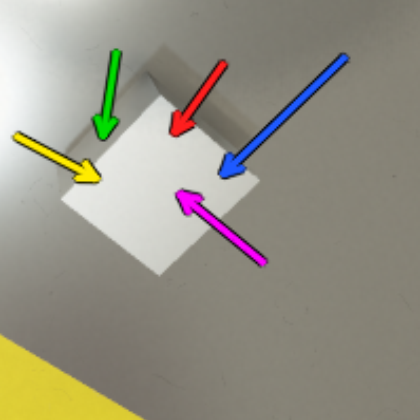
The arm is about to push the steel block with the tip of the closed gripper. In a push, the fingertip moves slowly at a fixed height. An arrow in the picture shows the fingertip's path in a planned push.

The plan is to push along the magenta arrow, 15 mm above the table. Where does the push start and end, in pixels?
From (262, 261) to (180, 194)

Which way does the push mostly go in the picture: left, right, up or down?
left

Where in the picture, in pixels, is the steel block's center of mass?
(152, 173)

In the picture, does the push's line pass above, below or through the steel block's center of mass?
Through it

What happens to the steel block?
It slides along with almost no turn.
